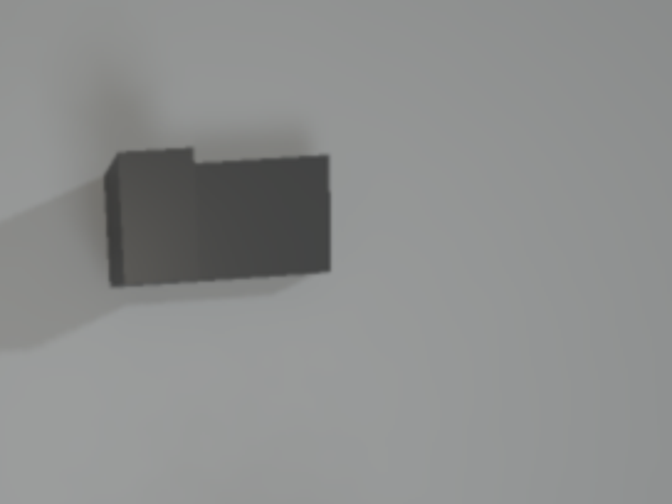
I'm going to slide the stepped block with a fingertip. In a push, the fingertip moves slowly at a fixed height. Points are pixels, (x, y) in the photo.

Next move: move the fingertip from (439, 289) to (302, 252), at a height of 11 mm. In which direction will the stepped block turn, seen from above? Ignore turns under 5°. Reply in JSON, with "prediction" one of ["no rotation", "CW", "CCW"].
{"prediction": "no rotation"}
